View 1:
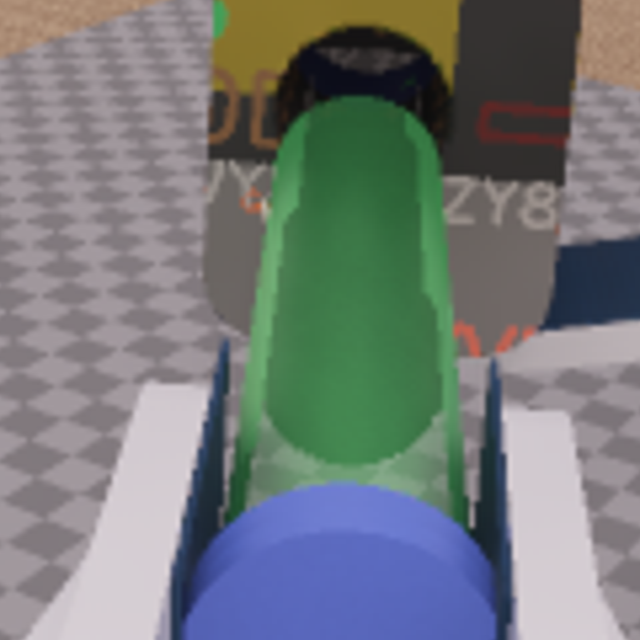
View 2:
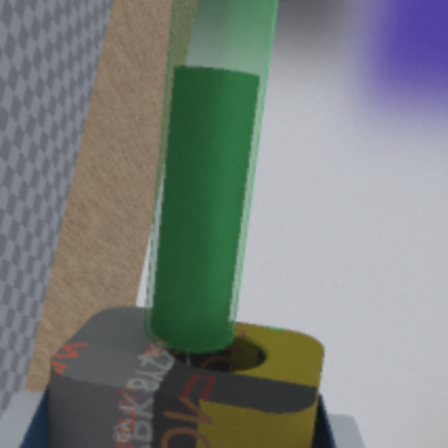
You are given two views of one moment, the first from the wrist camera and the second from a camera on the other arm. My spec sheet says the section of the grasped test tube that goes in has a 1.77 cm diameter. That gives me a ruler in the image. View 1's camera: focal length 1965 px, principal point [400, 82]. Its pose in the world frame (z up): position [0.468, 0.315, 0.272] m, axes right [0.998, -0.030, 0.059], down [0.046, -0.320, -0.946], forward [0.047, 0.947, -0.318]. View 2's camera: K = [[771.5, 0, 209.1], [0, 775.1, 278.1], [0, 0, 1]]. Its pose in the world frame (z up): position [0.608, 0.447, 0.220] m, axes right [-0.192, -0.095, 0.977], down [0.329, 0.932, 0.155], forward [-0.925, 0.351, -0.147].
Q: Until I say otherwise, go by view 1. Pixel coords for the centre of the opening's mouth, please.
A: [362, 113]
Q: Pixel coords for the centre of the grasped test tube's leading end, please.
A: [357, 171]
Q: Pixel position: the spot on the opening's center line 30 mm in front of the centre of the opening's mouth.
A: [353, 227]
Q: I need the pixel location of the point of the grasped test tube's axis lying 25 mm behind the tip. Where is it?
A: [354, 263]
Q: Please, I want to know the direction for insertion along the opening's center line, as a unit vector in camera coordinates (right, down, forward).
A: [0.01, -0.34, 0.94]
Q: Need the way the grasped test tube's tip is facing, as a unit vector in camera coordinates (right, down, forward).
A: [-0.01, -0.31, 0.95]
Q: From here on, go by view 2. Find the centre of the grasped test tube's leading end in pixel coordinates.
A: [188, 336]
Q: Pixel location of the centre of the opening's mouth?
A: [217, 349]
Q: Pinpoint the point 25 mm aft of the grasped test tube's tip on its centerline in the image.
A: [201, 212]
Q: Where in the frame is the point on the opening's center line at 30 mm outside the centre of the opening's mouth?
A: [231, 197]
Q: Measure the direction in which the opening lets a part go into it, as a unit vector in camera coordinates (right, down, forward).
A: [-0.08, 0.95, 0.31]
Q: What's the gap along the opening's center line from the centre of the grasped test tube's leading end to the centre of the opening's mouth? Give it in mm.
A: 1.6 mm
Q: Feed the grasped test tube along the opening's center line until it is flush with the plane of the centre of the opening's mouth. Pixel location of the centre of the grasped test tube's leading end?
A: [187, 344]
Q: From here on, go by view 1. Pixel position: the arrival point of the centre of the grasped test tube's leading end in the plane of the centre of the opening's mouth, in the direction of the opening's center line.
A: [358, 165]
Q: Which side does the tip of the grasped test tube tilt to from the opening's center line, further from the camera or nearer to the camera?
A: further
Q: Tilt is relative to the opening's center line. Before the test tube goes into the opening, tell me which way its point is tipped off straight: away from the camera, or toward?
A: Away
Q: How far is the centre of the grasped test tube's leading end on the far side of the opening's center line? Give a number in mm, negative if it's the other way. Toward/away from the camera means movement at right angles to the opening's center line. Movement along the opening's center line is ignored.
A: 6.1
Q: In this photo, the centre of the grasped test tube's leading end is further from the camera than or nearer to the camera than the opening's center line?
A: further
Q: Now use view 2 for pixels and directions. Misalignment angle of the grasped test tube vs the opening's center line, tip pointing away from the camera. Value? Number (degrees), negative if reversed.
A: 1.3
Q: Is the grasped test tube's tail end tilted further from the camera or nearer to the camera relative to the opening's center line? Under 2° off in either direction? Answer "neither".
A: neither
